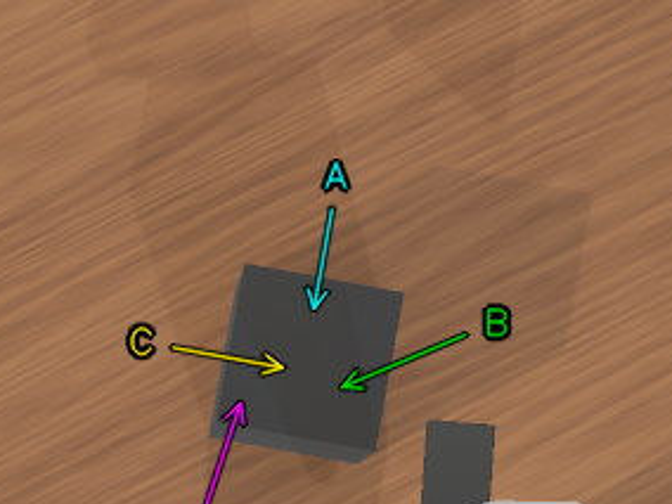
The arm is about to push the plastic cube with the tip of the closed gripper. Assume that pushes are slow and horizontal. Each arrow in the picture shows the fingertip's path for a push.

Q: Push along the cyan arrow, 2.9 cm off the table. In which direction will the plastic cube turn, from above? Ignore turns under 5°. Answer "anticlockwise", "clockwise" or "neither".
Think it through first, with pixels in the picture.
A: The push goes from [332, 208] to [313, 308].
In the picture, it goes mostly down.
The center of mass is at [303, 366].
The push's line passes through the center of mass.
Pushing down, through the center of mass, slides it with almost no turn.
Answer: neither
